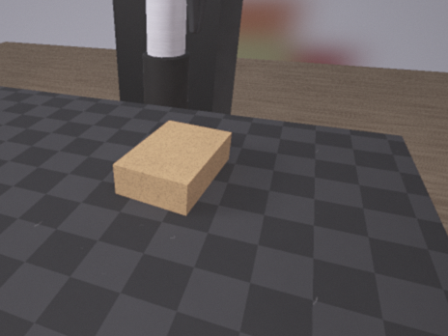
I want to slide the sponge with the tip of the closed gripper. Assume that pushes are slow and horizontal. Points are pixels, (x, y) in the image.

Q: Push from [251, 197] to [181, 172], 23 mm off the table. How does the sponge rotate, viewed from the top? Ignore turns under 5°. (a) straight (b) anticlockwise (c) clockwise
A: c
